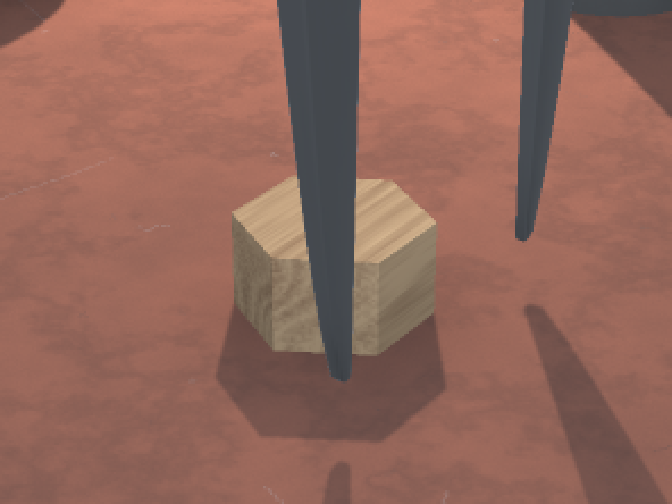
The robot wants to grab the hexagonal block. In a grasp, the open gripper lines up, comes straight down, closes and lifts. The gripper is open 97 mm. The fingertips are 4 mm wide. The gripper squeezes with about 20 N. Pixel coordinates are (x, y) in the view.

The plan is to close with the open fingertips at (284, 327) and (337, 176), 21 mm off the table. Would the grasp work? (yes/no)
yes
